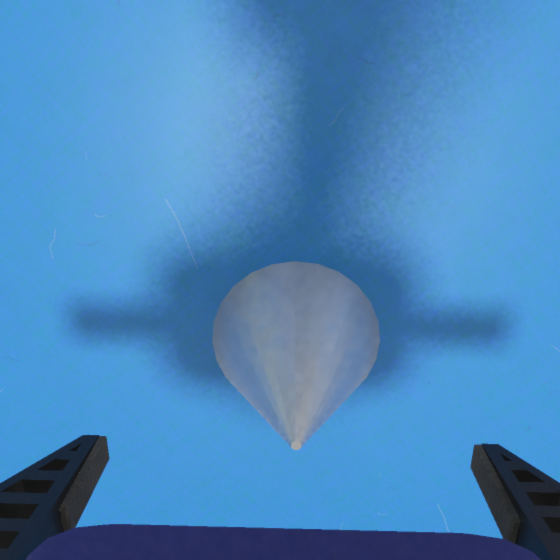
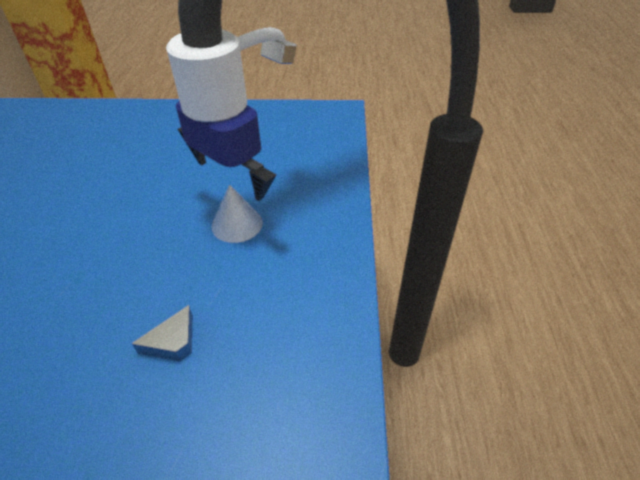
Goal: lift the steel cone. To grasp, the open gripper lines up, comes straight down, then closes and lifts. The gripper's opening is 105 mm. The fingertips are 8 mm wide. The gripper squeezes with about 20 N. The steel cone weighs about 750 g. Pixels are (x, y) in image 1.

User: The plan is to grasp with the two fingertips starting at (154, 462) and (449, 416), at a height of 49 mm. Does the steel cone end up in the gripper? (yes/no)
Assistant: no
